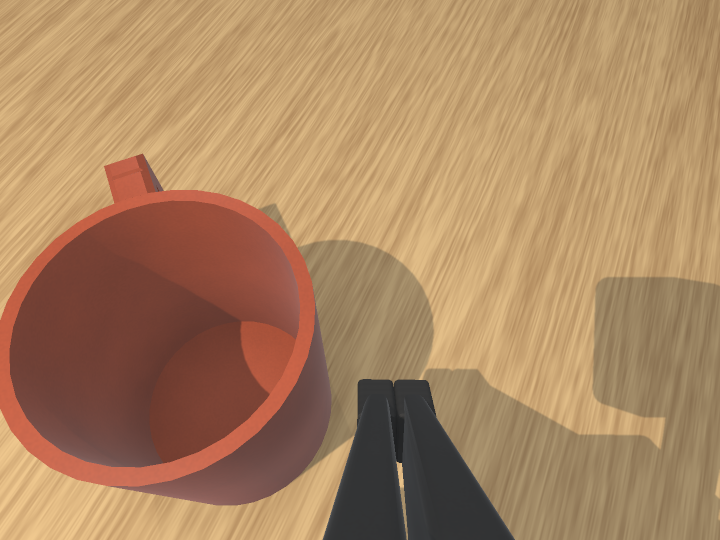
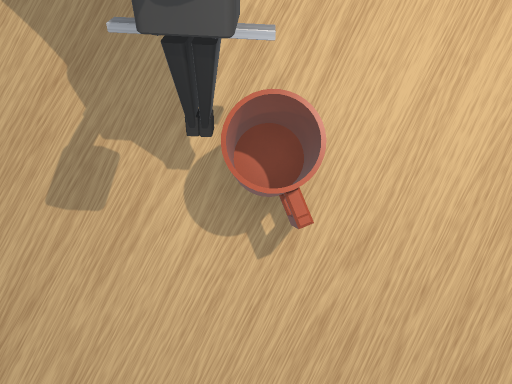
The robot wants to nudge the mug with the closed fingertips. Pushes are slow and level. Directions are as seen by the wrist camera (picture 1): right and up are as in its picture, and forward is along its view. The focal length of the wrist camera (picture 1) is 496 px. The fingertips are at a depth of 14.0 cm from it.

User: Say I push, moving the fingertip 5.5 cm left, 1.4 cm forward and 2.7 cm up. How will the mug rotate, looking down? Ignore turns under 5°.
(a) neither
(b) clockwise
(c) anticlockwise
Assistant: c

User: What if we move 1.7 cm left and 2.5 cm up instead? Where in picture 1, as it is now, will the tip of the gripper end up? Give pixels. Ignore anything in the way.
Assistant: [331, 313]

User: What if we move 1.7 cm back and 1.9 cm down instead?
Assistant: [396, 496]

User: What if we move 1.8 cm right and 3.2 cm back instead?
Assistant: [483, 441]

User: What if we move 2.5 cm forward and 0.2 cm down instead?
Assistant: [389, 389]

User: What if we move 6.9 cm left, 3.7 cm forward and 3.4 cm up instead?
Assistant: [192, 278]

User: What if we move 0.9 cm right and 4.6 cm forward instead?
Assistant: [409, 369]

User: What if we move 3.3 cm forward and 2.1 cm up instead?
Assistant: [386, 316]

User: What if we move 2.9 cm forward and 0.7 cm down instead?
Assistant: [386, 399]
